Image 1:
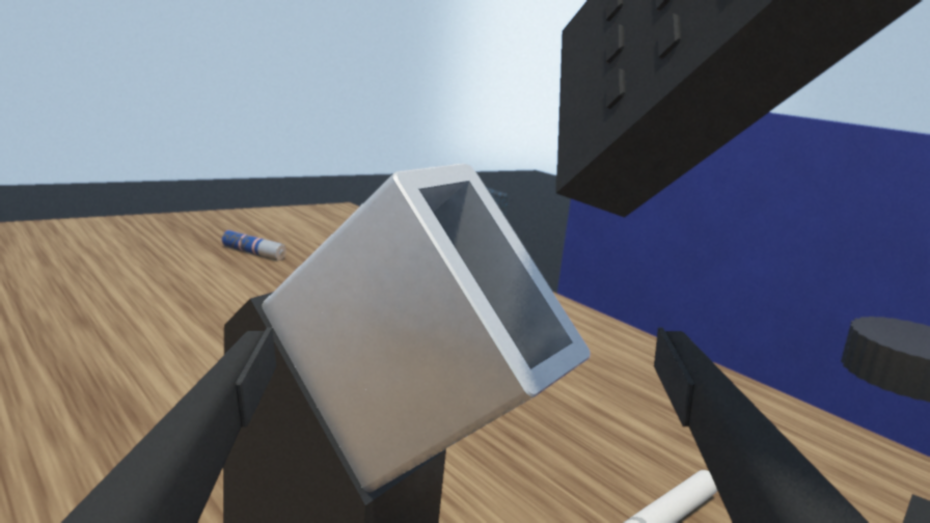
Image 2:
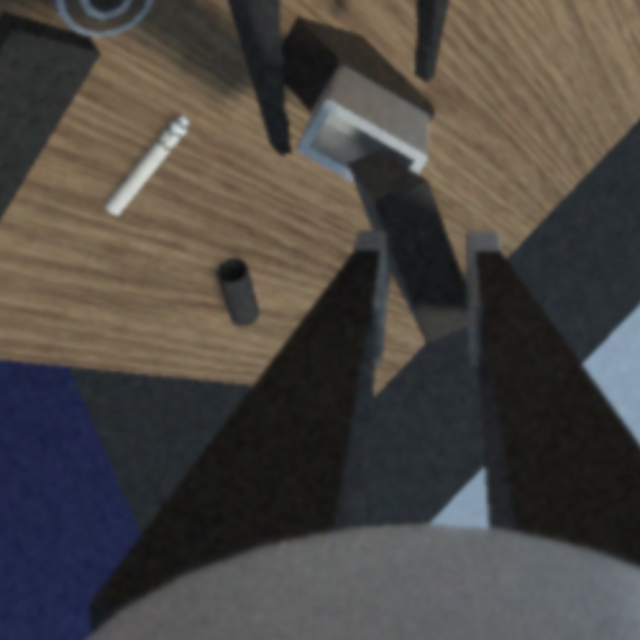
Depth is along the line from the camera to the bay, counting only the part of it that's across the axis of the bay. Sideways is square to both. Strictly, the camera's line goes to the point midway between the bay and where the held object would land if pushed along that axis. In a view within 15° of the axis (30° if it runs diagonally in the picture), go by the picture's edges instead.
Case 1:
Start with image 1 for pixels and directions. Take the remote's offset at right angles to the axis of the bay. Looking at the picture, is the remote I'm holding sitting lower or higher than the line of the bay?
higher
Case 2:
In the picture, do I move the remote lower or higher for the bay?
Move it lower in the picture.
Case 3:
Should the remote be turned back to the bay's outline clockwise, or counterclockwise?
counterclockwise
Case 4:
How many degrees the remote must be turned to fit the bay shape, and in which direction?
39° counterclockwise
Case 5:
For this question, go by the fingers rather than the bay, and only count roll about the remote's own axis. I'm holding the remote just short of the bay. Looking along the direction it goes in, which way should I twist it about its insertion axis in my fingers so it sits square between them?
Clockwise
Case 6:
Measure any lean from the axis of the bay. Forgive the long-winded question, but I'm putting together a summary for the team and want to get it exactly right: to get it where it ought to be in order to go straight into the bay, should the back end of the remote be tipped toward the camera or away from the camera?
Away
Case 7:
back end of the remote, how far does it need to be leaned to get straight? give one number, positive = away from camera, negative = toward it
+21°
